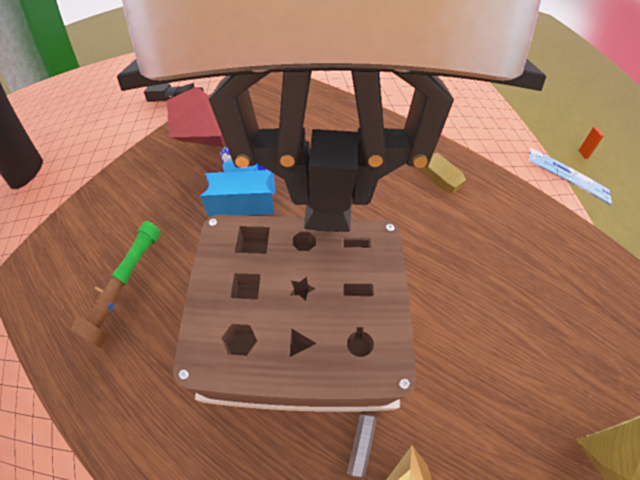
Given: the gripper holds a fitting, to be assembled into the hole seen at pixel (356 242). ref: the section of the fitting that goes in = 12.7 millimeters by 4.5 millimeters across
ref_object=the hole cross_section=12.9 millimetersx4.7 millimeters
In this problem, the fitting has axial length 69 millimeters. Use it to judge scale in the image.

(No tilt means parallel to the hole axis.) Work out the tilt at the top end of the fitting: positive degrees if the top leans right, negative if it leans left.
+1.7°

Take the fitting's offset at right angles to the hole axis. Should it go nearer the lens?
Yes

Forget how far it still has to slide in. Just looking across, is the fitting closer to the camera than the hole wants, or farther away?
farther away

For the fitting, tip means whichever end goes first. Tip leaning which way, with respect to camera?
Away from the camera.

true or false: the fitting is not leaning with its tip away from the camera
false

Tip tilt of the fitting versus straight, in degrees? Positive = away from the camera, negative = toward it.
+14.7°

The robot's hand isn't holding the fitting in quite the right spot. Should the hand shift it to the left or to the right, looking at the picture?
It should shift it to the right.

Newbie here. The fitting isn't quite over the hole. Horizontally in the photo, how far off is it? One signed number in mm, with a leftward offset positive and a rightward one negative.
+15.5 mm

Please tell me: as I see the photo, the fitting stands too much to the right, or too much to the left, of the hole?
Too much to the left
